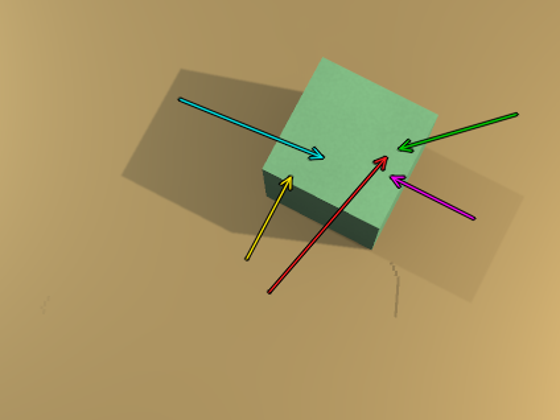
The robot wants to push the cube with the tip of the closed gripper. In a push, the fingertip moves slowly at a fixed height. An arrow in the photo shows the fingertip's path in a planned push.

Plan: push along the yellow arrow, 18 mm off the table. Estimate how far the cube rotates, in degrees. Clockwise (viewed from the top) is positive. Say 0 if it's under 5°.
17
